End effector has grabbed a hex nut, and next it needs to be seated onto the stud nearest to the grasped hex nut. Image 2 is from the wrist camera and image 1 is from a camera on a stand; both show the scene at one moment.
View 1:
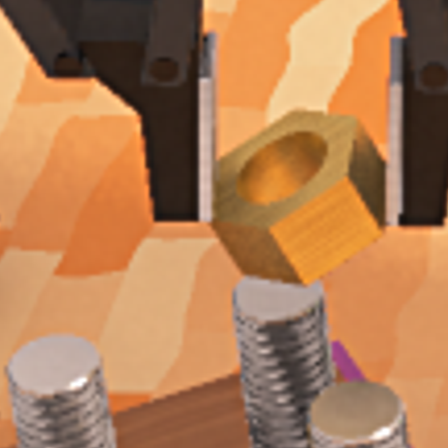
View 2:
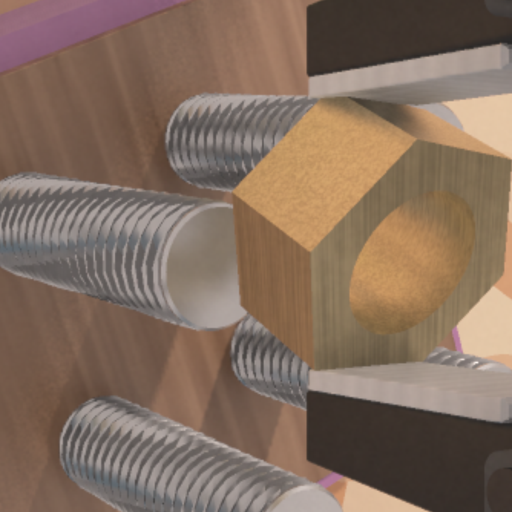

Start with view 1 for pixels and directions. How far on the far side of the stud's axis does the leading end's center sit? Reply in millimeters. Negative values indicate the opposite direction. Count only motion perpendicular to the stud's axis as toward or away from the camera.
-5
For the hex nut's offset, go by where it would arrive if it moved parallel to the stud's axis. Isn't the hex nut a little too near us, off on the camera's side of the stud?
Yes
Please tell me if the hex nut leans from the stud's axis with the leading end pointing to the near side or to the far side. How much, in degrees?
1.1 degrees to the far side
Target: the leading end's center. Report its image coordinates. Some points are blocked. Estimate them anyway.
(319, 226)
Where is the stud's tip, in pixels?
(276, 290)
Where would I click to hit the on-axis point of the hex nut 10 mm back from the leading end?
(291, 182)
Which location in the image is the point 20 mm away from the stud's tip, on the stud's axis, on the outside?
(264, 193)
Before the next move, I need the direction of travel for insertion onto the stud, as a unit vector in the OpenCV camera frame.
[0.08, 0.88, 0.46]
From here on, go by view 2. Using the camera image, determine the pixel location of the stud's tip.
(218, 267)
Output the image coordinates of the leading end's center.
(331, 205)
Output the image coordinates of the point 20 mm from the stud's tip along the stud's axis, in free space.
(324, 292)
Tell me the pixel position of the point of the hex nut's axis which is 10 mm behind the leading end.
(391, 247)
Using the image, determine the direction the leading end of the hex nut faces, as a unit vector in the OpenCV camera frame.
[-0.53, -0.45, 0.72]
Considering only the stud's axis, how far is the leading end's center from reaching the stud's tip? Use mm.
16 mm
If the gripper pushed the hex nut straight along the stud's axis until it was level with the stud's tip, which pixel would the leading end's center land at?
(249, 194)
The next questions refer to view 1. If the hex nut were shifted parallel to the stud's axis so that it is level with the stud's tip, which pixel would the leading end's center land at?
(328, 301)
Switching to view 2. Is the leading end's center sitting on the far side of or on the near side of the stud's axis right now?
Far side
